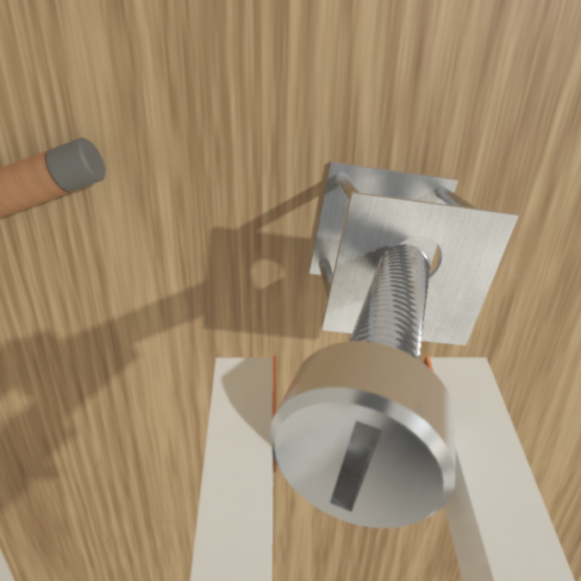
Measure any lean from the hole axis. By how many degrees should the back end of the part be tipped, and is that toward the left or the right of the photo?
21.6°, toward the right.

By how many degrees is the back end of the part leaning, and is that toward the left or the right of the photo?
21.6°, toward the left.

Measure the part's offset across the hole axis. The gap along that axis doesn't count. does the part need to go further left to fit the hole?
no
